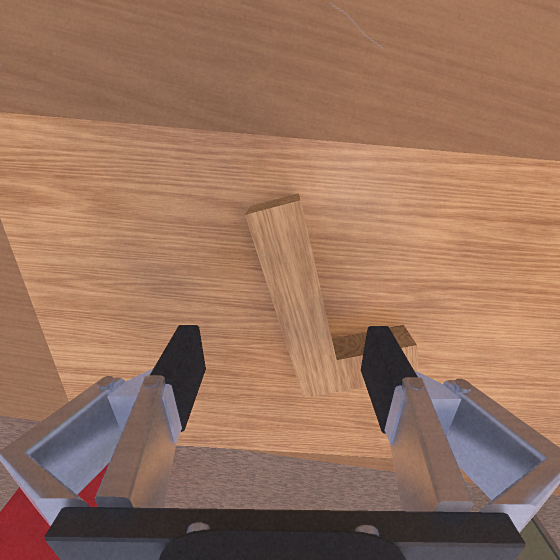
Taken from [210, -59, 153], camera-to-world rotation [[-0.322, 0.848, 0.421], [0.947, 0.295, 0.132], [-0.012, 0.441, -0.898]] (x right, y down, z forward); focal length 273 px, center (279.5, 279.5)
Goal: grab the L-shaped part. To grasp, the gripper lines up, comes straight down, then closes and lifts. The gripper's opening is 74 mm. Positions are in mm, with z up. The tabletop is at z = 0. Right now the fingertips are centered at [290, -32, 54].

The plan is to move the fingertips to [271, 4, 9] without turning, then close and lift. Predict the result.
A finger hits the L-shaped part on the way in.

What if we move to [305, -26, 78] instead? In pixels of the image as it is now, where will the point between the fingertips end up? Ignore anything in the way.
[283, 418]

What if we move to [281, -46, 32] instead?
[262, 300]
